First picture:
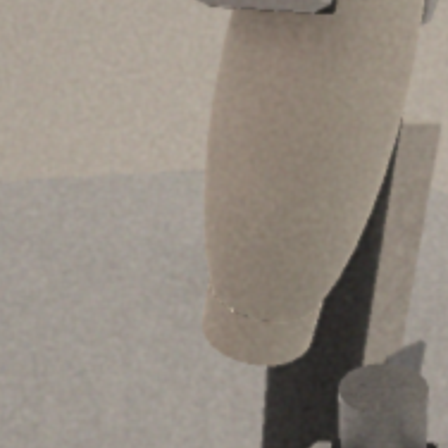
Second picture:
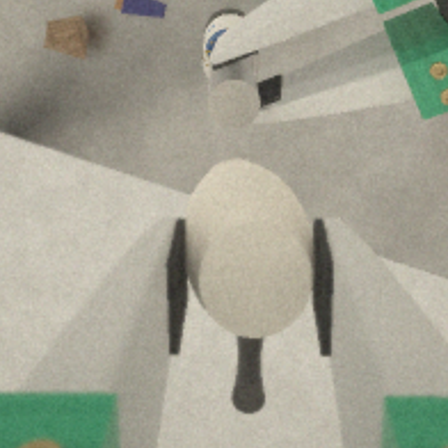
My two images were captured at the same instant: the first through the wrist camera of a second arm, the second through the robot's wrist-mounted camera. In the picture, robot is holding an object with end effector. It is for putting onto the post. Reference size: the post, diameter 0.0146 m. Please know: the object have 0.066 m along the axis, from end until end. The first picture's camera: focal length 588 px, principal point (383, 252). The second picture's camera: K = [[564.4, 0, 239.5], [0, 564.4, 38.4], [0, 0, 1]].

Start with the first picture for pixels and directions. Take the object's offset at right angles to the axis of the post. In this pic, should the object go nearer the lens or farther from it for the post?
Nearer
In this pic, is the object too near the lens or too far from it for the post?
Too far
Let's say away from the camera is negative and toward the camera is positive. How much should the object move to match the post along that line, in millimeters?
+13.1 mm
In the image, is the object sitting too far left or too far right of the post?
Left
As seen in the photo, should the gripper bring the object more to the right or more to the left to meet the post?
It should bring it more to the right.
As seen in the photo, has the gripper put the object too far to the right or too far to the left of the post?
It has put it too far to the left.
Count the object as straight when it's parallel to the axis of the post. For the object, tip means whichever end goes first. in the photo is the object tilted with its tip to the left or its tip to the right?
left
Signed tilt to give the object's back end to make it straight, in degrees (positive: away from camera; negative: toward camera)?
+12.0°
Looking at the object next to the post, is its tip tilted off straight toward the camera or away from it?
Its tip is tilted off away from the camera.
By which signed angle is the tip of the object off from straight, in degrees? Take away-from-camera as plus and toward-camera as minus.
+12.0°
